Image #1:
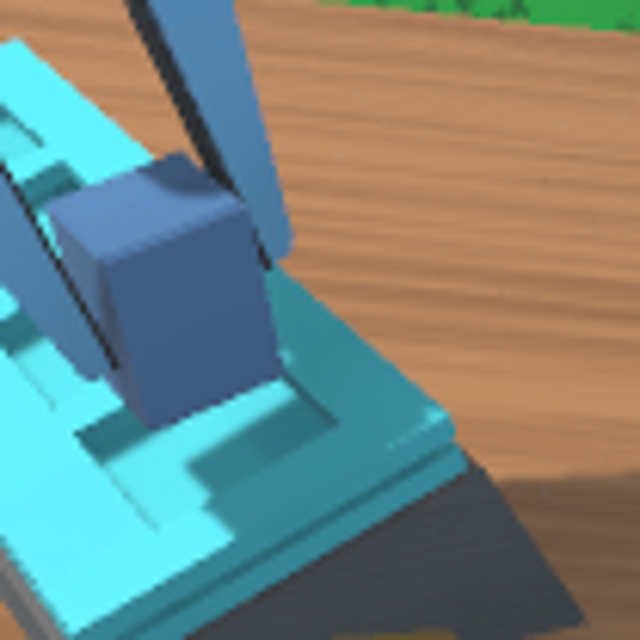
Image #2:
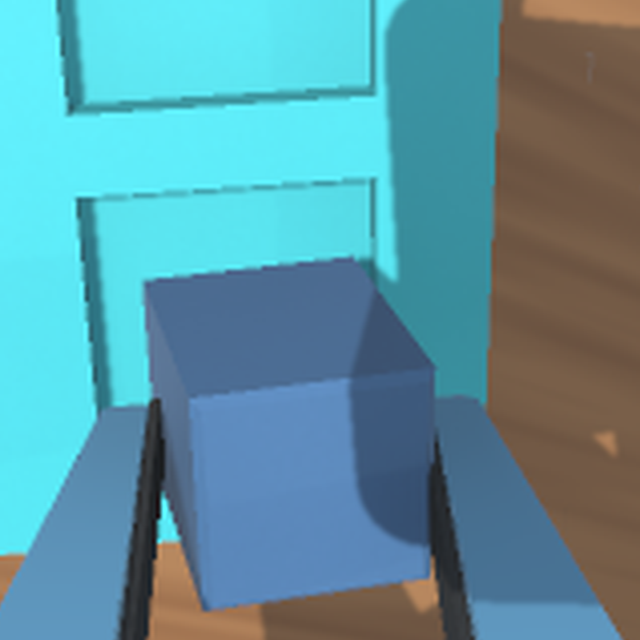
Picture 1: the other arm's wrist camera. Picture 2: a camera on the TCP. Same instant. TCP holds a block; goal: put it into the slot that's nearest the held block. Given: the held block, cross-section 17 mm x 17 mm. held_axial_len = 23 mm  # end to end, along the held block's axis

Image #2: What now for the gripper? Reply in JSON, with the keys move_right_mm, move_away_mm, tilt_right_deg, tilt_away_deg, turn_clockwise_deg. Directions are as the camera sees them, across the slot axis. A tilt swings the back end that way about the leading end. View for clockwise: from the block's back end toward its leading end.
{"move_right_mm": -0.8, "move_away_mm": -0.1, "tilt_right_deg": -7, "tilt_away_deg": -1, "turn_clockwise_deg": 0}
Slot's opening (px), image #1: (203, 428)
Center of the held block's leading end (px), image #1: (189, 376)
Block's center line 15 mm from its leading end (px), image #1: (159, 264)
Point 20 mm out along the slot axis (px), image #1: (146, 292)
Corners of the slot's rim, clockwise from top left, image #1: (72, 433), (248, 335), (341, 423), (153, 532)
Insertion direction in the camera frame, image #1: [0.26, 0.72, 0.64]
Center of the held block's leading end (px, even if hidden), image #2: (250, 362)
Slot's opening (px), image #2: (233, 327)
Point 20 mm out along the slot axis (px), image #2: (253, 432)
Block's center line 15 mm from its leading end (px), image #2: (292, 445)
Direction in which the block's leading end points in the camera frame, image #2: [-0.20, -0.48, 0.86]
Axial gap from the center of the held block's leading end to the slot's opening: 7 mm
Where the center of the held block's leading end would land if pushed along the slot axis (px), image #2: (243, 326)
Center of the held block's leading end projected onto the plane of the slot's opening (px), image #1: (209, 425)
